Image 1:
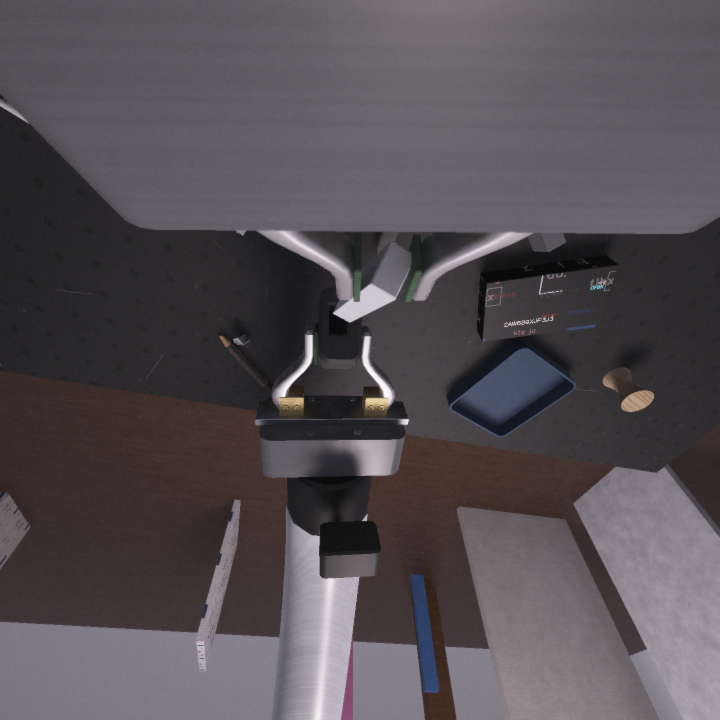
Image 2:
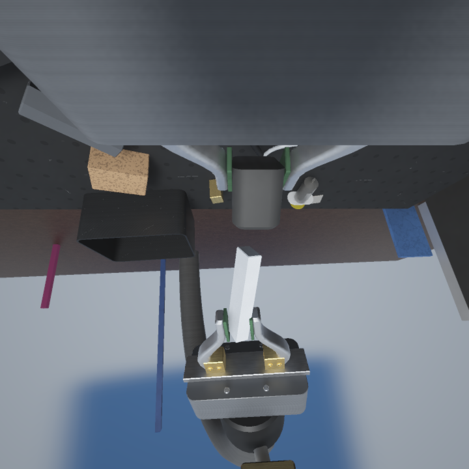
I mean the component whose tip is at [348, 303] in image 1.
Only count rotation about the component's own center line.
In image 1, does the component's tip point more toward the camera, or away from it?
Away

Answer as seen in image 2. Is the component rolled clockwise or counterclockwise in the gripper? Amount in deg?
Counterclockwise, 27°
